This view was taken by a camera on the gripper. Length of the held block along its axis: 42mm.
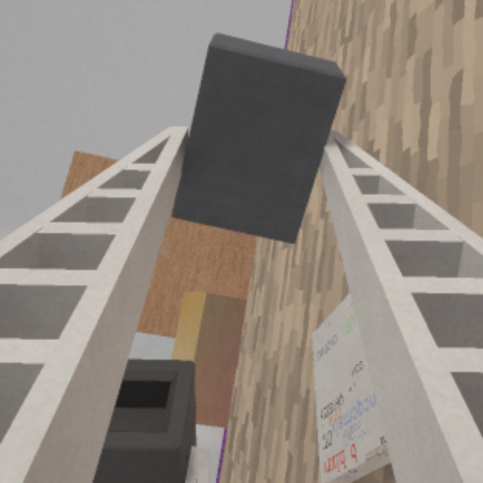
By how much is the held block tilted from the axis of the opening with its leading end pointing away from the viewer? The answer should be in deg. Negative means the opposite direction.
3

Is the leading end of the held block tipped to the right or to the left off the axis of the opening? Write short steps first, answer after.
Leading end at (234, 217)
30 mm back along its center line: (264, 102)
If it were straight, that would be at (235, 98)
The difference has a component of 28.3 px to the right
At about 4.4 px/mm, that's 28.3 / 4.4 = 6.4 mm
Its rear end leans asin(6.4 / 30) = 12° that way, so its leading end points to the left
Answer: left

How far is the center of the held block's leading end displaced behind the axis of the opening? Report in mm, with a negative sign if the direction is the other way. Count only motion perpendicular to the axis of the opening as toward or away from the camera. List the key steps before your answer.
Leading end at (234, 217), opening at (109, 398)
Gap along the axis ≈ 59.0 mm
Pushed straight in, it lands at (232, 403)
Its miss has a component of 22.8 px toward the viewer
Scale that way ≈ 2.98 px/mm
Offset = 22.8 / 2.98 = 7.7 mm
Answer: -7.7

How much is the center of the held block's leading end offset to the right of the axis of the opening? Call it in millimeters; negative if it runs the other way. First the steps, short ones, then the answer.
Leading end at (234, 217), opening at (109, 398)
Gap along the axis ≈ 59.0 mm
Pushed straight in, it lands at (232, 403)
Its miss has a component of 123.3 px to the right
Scale that way ≈ 3.64 px/mm
Offset = 123.3 / 3.64 = 33.9 mm
Answer: 33.9

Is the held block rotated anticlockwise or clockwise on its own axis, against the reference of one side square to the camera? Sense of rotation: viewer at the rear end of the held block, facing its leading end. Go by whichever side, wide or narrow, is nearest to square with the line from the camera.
anticlockwise
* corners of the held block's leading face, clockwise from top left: (181, 193), (288, 216), (291, 243), (173, 218)
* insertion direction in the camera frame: [-0.02, 0.95, 0.32]
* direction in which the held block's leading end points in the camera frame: [-0.24, 0.92, 0.32]
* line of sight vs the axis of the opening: 44°
